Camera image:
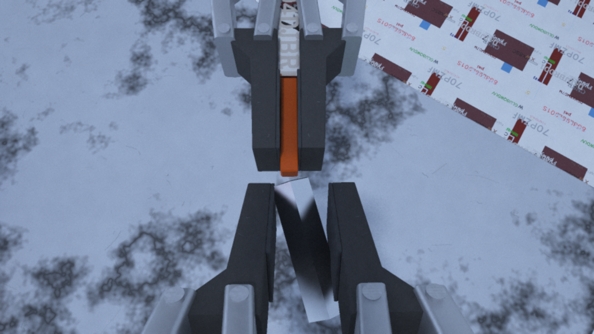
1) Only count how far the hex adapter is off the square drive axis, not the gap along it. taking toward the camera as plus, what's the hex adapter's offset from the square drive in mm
+3 mm
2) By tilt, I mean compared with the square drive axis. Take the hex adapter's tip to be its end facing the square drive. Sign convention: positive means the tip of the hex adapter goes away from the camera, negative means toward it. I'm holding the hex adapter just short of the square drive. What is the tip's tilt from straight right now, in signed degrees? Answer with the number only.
-13
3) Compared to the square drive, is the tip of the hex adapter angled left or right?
Left.
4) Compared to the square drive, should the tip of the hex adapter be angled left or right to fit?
Right.
